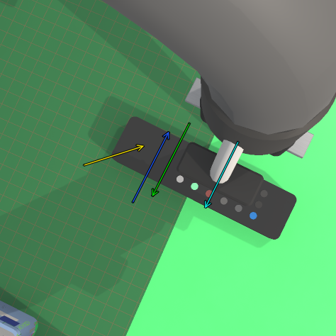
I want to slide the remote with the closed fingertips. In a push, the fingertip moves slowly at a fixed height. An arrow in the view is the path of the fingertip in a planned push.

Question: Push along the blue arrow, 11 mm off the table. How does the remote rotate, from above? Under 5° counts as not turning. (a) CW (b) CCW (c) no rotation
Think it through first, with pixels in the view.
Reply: The push goes from (132, 202) to (168, 132).
In the view, it goes mostly up.
The center of mass is at (203, 178).
The push's line passes left of the center of mass.
Pushing up, left of the center of mass, turns it clockwise.
Answer: a
